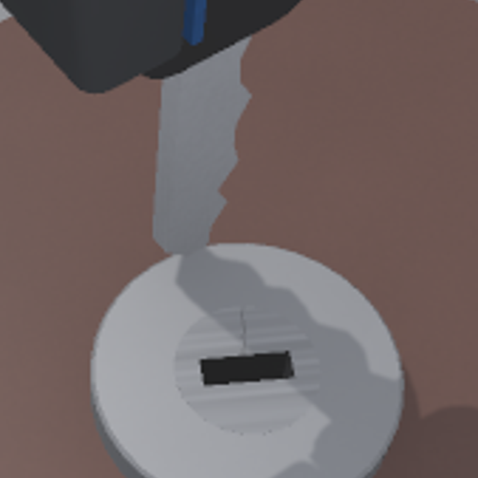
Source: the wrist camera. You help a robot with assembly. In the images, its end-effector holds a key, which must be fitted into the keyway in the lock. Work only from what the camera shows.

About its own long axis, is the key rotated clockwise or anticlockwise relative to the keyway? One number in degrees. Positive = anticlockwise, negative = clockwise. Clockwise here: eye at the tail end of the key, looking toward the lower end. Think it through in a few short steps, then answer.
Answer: Across its lower end, its midline runs from (181, 247) to (201, 236)
Matched to the keyway, that would run from (178, 243) to (203, 240)
So it's rolled about 28° anticlockwise
Answer: 28

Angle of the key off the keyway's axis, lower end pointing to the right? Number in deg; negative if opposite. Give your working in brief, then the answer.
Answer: Lower end at (191, 242)
30 mm back along its center line: (214, 38)
If it were straight, that would be at (214, 37)
The difference has a component of 0.3 px to the left
At about 11.88 px/mm, that's 0.3 / 11.88 = 0.0 mm
Its tail end leans asin(0.0 / 30) = 0° that way
Answer: 0

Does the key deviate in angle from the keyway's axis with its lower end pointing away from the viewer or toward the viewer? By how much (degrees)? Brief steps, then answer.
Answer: If it were straight, the key would be seen about 35° from end-on
It's seen about 35° from end-on
Its tail end leans 35 - 35 = 0°
Answer: 0°

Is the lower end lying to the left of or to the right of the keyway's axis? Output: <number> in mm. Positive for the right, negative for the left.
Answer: -7.6

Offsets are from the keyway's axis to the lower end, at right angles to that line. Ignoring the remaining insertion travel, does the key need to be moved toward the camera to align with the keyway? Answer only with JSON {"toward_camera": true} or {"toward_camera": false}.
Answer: {"toward_camera": true}

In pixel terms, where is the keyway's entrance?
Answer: (246, 368)

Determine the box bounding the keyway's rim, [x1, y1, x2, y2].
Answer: [199, 351, 295, 386]

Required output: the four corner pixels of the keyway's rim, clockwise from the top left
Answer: (199, 359), (289, 351), (295, 378), (203, 386)

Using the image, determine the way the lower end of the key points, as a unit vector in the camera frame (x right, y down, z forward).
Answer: [0.01, 0.53, 0.85]

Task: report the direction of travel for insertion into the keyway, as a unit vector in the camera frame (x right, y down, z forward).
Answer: [0.01, 0.53, 0.85]

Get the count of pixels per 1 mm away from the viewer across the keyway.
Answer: 8.7

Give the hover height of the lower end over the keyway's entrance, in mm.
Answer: 1.5

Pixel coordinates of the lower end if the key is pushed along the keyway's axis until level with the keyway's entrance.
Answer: (190, 250)
